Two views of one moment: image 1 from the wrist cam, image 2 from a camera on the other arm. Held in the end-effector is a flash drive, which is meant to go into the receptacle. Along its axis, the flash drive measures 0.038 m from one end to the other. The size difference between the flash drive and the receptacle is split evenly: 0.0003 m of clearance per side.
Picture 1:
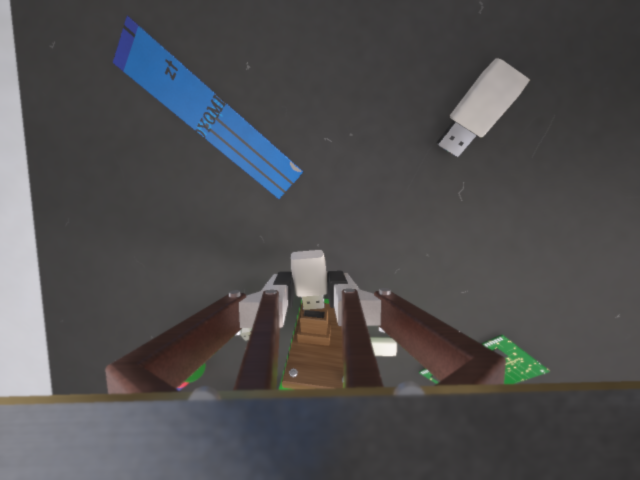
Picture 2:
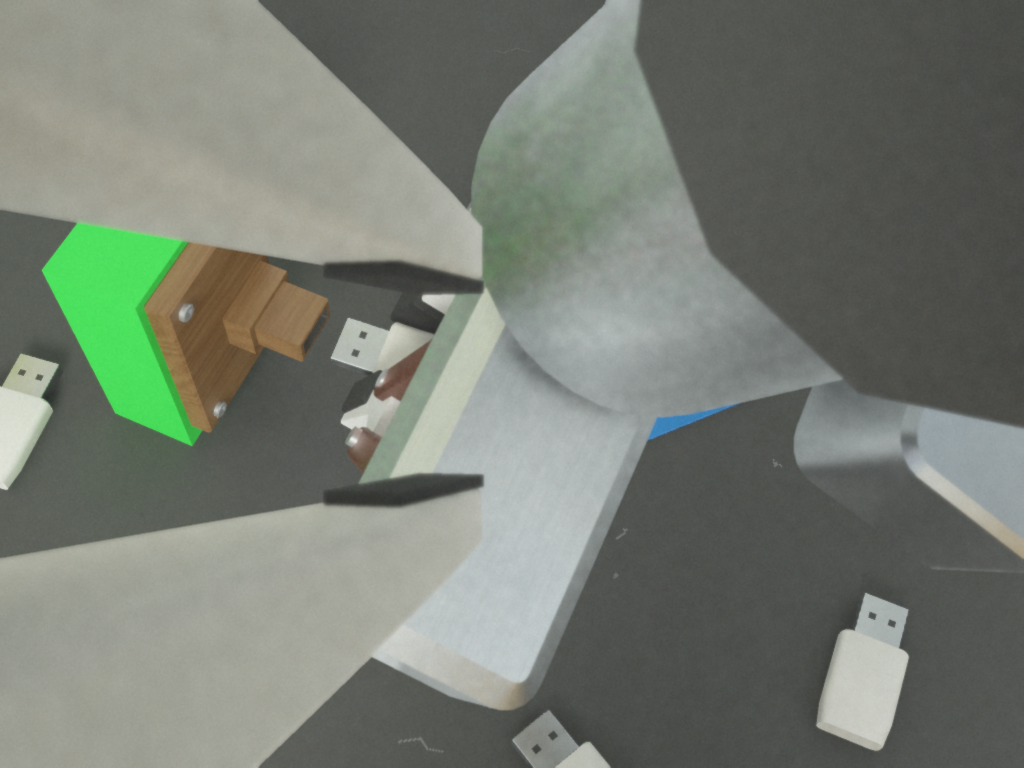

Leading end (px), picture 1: (314, 306)
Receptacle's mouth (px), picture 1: (314, 314)
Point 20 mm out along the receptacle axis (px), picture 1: (313, 290)
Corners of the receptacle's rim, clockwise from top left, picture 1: (304, 309), (324, 311), (323, 318), (303, 316)
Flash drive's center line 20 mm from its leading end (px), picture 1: (310, 280)
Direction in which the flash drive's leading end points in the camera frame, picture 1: [0.09, 0.84, 0.54]
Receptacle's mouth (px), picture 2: (315, 330)
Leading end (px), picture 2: (339, 340)
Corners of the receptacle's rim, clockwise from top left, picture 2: (326, 307), (327, 317), (305, 354), (303, 344)
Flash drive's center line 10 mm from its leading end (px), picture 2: (375, 352)
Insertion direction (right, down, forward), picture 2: [-0.92, -0.37, 0.15]
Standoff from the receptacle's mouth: 7.0 mm
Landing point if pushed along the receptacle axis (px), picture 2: (315, 330)
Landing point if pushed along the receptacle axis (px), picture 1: (314, 314)
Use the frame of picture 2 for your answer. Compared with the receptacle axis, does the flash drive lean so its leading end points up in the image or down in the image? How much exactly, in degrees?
4 degrees down
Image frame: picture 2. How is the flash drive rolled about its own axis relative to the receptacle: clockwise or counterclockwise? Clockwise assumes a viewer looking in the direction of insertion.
Counterclockwise
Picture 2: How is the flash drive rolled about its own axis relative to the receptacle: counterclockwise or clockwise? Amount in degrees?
9 degrees counterclockwise
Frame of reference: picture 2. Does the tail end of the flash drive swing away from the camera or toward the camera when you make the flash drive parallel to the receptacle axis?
Toward
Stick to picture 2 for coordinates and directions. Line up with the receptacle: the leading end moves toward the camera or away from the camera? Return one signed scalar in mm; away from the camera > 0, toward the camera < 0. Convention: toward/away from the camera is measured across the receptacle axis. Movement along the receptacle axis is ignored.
0.2
